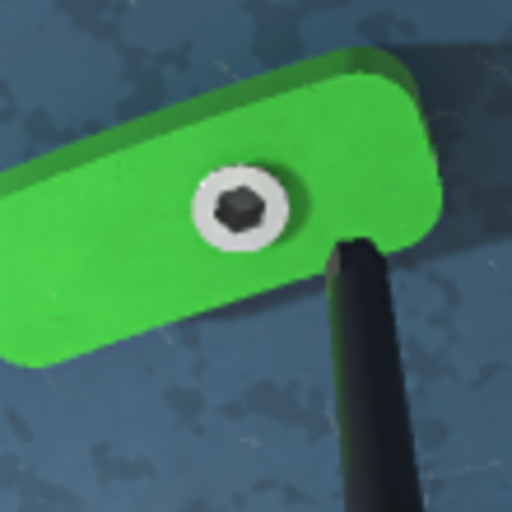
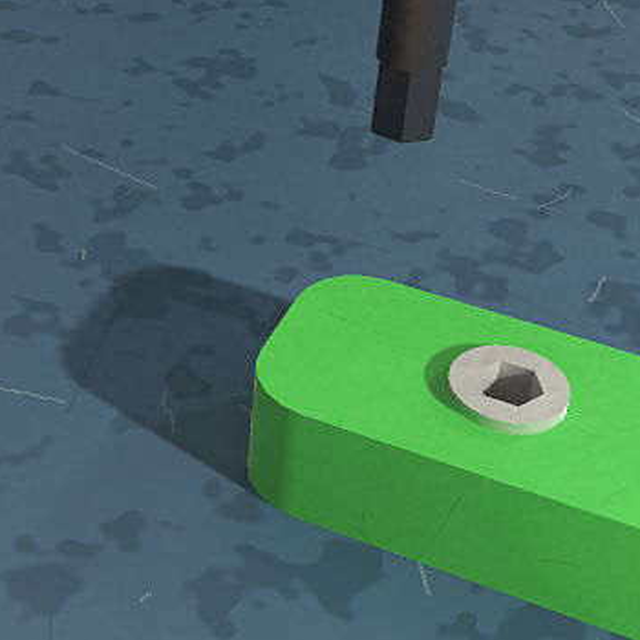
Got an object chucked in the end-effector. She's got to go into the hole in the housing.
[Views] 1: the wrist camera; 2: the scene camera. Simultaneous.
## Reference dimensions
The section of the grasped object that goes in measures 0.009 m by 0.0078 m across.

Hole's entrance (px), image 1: (240, 209)
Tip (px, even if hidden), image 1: (355, 259)
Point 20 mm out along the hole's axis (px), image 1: (230, 255)
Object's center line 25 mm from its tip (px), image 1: (365, 350)
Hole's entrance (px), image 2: (509, 383)
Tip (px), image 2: (401, 130)
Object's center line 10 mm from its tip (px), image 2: (411, 58)
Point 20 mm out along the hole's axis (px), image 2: (533, 261)
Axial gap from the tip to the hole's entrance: 32.4 mm
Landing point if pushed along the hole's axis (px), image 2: (374, 330)
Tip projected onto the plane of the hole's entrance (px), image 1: (356, 184)
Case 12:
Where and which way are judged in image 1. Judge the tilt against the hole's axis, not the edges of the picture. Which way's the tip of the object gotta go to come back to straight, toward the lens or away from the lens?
Away
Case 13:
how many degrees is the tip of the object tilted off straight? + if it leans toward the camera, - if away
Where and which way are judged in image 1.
+5°
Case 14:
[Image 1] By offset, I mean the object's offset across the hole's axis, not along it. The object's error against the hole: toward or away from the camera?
Toward
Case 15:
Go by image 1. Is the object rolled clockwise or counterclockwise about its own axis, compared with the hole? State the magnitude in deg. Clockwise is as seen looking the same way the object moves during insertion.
Clockwise, 14°
